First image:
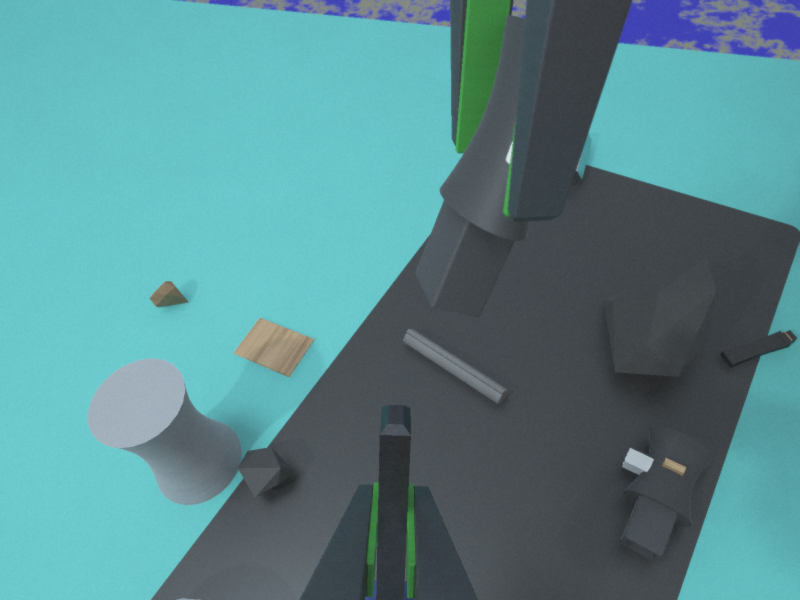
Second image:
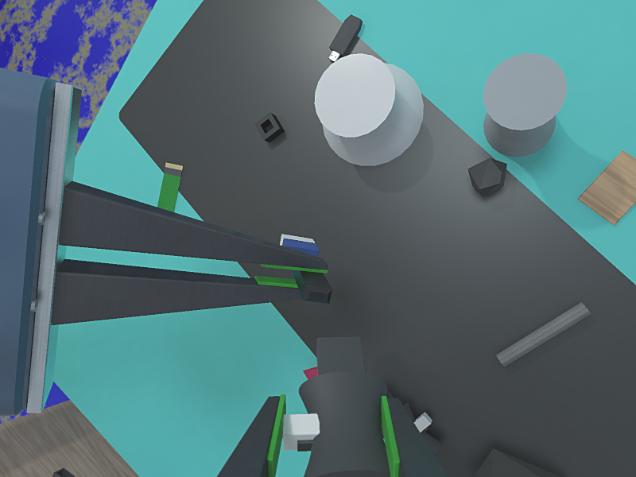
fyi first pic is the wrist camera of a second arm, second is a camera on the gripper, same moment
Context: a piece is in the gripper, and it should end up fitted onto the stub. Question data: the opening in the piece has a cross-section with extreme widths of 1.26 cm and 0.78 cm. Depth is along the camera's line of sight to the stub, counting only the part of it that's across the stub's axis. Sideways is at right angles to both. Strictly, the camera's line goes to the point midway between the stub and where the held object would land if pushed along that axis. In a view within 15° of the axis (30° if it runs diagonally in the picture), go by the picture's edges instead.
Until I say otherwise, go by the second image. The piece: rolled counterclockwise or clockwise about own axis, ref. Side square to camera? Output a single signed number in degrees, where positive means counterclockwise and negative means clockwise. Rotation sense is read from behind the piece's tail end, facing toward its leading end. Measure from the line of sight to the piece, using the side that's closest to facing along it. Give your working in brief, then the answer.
Across its leading end, its midline runs from (316, 349) to (360, 348)
Square to the camera, that would run from (316, 350) to (360, 346)
So it's rolled about 5° clockwise
Answer: -5
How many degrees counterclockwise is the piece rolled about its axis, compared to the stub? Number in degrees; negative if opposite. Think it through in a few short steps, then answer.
Across its leading end, its midline runs from (316, 349) to (360, 348)
Matched to the stub, that would run from (317, 345) to (359, 351)
So it's rolled about 13° counterclockwise
Answer: 13
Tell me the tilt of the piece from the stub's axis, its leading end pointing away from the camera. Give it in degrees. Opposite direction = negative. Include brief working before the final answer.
Leading end at (338, 348)
50 mm back along its center line: (350, 469)
If it were straight, that would be at (375, 428)
The difference has a component of 31.3 px away from the camera
At about 2.98 px/mm, that's 31.3 / 2.98 = 10.5 mm
Its tail end leans asin(10.5 / 50) = 12° that way, so its leading end points toward the camera
Answer: -12
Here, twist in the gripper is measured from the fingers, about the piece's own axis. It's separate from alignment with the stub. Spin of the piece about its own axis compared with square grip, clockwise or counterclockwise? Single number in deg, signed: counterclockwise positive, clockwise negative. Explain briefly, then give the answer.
Across its leading end, its midline runs from (316, 349) to (360, 348)
Square in the fingers, that would run from (316, 349) to (360, 347)
So it's rolled about 1° clockwise
Answer: -1
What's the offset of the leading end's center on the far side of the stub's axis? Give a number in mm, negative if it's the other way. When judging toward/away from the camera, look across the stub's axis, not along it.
11.5
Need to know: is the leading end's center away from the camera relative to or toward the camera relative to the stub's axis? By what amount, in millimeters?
11.5 mm away
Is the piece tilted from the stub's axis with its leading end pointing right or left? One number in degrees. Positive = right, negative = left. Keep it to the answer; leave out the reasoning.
13
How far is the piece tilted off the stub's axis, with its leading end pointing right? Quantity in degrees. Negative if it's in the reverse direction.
13
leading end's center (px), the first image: (446, 294)
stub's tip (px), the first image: (395, 414)
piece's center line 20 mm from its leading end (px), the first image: (480, 213)
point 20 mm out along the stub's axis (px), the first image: (398, 335)
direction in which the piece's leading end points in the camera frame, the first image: [-0.33, 0.85, 0.41]
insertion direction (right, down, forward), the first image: [-0.03, 0.93, 0.36]
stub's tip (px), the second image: (318, 296)
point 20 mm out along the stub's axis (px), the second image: (326, 313)
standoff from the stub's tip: 28.0 mm
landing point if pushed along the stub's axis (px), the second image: (325, 319)
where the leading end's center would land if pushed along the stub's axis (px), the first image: (439, 403)
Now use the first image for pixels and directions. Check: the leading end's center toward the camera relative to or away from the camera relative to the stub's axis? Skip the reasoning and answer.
away
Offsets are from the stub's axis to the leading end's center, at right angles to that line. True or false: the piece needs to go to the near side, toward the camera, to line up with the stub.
True
